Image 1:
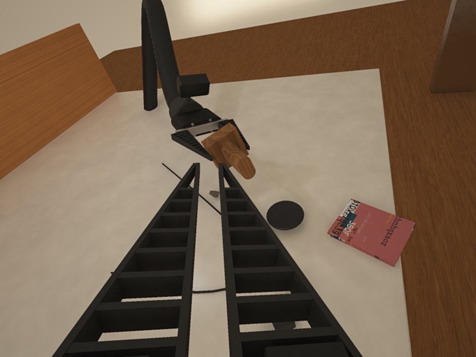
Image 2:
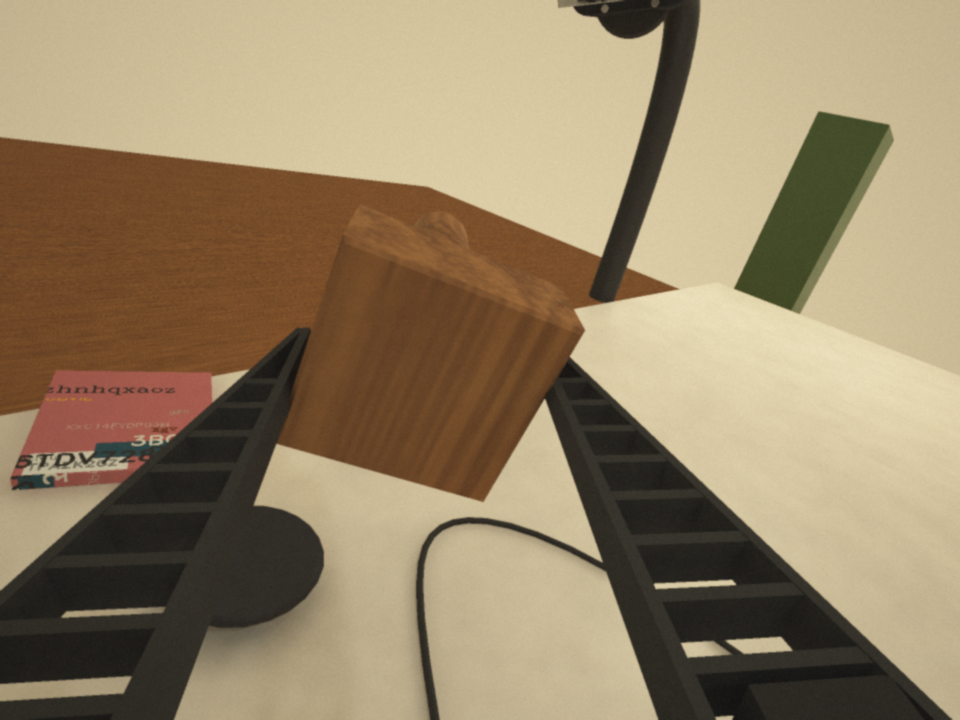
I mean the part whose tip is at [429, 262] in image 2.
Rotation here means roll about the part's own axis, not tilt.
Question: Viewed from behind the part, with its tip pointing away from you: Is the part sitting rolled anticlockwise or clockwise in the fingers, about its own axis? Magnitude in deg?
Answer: 21.0 deg clockwise
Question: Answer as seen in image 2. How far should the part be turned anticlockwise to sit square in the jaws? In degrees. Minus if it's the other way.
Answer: 21.0
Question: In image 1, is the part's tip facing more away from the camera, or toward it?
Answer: Toward
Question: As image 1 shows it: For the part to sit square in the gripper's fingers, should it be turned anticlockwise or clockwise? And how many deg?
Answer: 21.0 deg clockwise
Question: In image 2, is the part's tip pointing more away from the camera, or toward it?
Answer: Away
